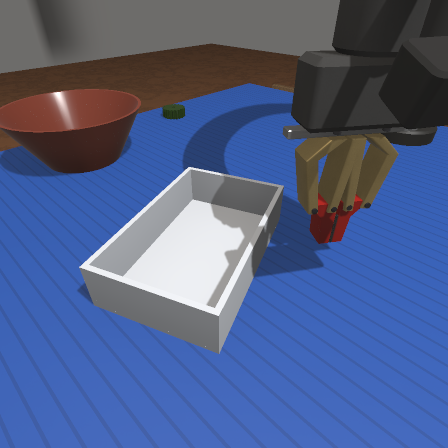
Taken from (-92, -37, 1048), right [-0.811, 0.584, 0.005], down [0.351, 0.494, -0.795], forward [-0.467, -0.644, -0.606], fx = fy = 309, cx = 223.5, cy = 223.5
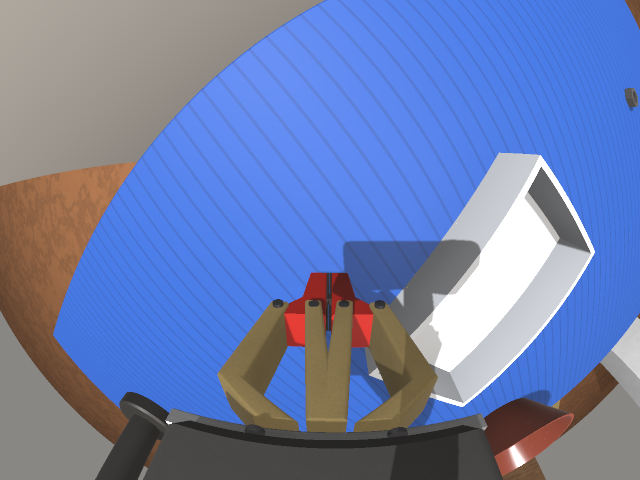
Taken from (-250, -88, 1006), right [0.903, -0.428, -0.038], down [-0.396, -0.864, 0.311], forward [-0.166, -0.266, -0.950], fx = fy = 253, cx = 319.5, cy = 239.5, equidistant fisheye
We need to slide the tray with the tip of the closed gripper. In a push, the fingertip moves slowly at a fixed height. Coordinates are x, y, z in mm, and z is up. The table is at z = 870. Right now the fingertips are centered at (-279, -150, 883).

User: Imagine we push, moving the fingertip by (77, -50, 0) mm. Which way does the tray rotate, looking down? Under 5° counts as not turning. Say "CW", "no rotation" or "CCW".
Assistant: CCW

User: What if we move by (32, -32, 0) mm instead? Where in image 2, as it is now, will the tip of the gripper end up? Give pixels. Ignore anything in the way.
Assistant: (400, 309)

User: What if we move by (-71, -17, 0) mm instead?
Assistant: (243, 343)

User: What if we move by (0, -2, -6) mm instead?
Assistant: (330, 284)
